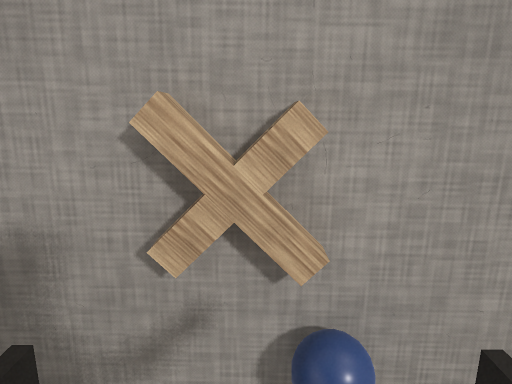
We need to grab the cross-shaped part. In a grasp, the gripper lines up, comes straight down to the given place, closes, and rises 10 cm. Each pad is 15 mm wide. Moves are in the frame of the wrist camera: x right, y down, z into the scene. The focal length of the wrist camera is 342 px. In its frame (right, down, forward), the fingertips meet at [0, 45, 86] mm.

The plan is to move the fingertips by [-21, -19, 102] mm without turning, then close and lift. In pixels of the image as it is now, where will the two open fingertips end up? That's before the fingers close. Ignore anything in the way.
[118, 238] and [317, 240]

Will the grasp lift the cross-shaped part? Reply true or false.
false

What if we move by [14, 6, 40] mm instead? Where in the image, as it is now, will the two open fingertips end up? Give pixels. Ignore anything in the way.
[146, 327] and [441, 330]

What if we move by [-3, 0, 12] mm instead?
[55, 346] and [435, 350]

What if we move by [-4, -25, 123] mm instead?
[160, 224] and [338, 225]
